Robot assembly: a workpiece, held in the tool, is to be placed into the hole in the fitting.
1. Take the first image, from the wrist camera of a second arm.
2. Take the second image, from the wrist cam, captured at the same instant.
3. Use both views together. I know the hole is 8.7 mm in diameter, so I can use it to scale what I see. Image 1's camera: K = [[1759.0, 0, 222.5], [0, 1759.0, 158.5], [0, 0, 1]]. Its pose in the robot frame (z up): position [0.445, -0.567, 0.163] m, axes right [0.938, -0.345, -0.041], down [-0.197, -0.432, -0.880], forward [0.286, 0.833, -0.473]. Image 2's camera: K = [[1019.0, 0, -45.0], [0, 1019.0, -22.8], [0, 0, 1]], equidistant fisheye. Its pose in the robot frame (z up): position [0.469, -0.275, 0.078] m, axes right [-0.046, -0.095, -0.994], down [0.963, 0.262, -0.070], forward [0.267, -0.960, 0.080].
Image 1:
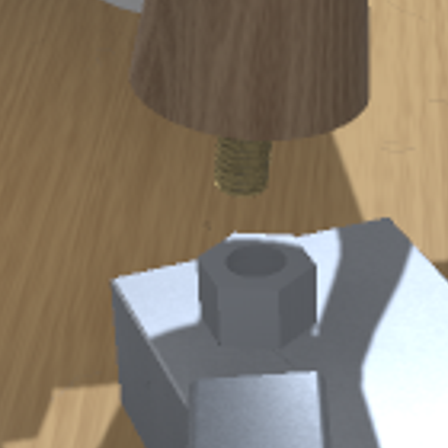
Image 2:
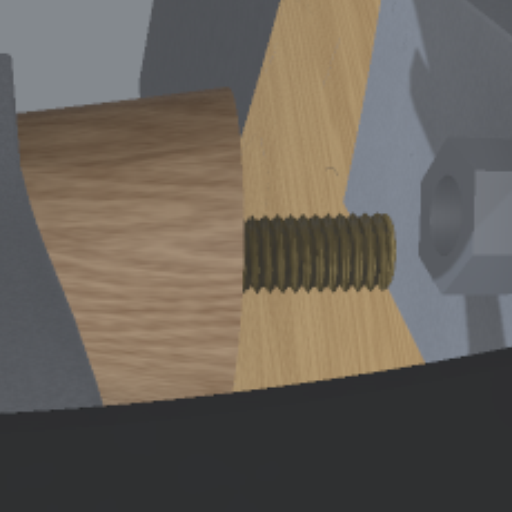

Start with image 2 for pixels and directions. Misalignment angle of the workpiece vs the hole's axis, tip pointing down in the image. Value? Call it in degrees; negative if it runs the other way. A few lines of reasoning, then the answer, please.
Tip at (386, 251)
30 mm back along its center line: (88, 253)
If it were straight, that would be at (90, 239)
The difference has a component of 15.1 px down in the image
At about 10.2 px/mm, that's 15.1 / 10.2 = 1.5 mm
Its back end leans asin(1.5 / 30) = 3° that way, so its tip points up in the image
Final answer: -3
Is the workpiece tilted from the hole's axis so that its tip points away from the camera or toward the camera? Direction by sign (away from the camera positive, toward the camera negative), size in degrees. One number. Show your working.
If it were straight, the workpiece would be seen about 69° from end-on
It's seen about 76° from end-on
Its back end leans 76 - 69 = 7° away from the camera, so its tip points toward the camera
Final answer: -7
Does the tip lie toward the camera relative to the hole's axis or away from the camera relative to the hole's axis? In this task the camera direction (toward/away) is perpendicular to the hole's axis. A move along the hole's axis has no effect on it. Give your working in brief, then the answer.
Image 2: tip at (386, 251), hole at (445, 215)
Image 1: tip at (240, 183), hole at (256, 260)
Let g be the gap along the axis, d the offset away from image 2's camera, and s the offset downward in image 2
s ≈ 3.8 mm
In image 2 it looks 5.8 mm out along the axis: 0.92 g + 0.4 d - 0.01 s = 5.8
In image 1 it looks -1.8 mm across the axis (right is positive): 0.75 d + 0.66 s = -1.8
Solving: g = 8.8 mm, d = -5.7 mm
Final answer: Toward
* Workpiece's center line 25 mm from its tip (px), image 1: (255, 25)
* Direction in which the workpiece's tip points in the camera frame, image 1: [-0.07, 0.86, 0.50]
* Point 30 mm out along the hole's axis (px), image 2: (174, 205)
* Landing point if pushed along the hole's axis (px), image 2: (465, 252)
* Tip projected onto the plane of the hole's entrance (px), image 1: (242, 237)
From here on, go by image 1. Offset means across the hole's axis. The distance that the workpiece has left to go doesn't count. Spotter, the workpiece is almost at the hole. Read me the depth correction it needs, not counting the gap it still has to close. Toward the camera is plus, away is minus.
+6.6 mm
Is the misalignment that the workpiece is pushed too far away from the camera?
Yes
